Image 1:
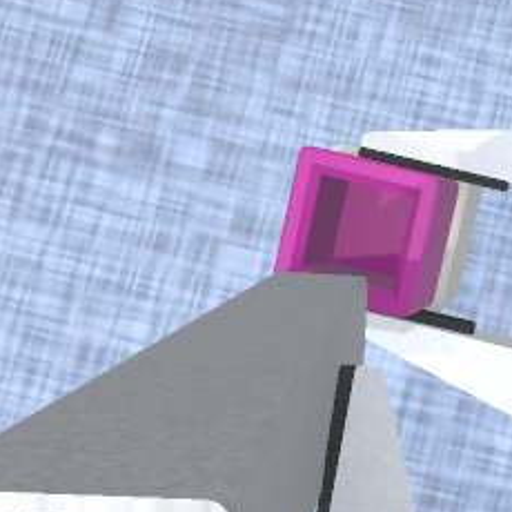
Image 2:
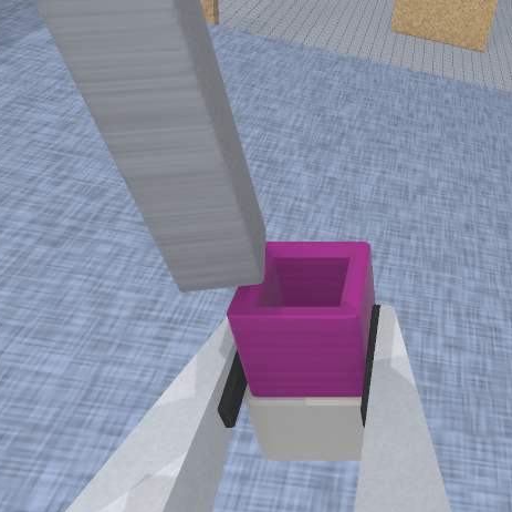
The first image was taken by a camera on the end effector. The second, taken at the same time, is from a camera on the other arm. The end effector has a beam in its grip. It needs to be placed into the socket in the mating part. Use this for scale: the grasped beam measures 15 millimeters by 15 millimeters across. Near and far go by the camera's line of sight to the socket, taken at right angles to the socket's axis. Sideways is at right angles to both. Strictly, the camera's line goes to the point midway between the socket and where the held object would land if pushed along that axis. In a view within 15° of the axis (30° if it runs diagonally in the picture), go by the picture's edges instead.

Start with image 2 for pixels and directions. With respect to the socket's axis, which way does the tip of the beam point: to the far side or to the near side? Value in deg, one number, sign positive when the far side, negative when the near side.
10.3

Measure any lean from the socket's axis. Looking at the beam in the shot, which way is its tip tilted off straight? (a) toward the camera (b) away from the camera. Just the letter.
b
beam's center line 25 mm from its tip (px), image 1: (301, 341)

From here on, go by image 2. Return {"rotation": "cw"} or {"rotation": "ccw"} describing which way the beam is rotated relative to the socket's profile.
{"rotation": "ccw"}

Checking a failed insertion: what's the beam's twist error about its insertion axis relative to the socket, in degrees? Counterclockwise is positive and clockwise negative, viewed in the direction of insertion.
9.9°
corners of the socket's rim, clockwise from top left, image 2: (272, 251), (349, 251), (338, 301), (252, 301)
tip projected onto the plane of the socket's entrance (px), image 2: (227, 268)
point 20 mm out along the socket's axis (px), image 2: (286, 180)

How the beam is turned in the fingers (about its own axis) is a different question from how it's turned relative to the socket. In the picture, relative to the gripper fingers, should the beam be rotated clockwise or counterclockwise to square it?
It should be rotated counterclockwise.
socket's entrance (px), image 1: (354, 232)

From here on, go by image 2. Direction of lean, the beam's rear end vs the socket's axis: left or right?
left

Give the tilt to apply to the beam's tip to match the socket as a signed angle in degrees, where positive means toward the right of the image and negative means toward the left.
-2.7°

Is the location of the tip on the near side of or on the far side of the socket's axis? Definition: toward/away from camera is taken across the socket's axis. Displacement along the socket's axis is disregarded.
far side

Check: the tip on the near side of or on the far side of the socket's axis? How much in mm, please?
far side, 7.2 mm
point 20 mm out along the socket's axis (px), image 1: (320, 234)
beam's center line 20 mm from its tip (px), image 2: (192, 173)
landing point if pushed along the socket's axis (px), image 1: (322, 319)
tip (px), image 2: (224, 258)

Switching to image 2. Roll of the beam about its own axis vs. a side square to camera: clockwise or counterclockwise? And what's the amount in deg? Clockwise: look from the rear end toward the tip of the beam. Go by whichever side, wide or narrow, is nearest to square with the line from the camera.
clockwise, 18.1°
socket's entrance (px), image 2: (303, 275)
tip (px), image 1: (318, 320)
